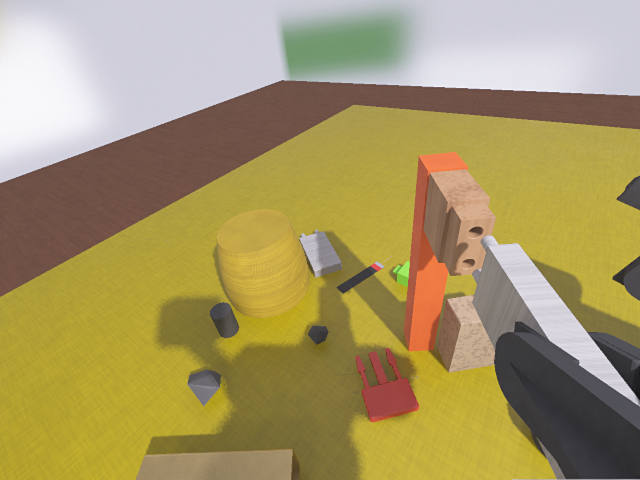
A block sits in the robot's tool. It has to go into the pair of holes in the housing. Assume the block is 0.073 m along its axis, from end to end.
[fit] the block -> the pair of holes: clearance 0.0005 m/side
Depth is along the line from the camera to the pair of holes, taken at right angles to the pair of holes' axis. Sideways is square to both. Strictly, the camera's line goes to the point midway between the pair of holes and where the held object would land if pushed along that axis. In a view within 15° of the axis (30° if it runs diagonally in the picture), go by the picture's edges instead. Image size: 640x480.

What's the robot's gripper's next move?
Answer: Shift the block 2 mm left and 2 mm away from the camera. Then slide it straight in.
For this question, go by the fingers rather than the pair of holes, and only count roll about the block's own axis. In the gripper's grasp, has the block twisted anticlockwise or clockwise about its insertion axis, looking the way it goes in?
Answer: Anticlockwise
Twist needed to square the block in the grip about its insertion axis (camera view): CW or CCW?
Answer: CW
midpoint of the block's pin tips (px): [481, 256]
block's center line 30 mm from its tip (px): [517, 315]
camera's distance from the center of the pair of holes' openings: 15.4 cm
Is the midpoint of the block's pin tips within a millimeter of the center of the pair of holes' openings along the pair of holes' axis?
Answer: no
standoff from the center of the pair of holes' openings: 8 mm
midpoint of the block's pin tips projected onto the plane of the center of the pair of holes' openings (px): [474, 244]
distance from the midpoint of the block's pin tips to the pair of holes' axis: 3 mm
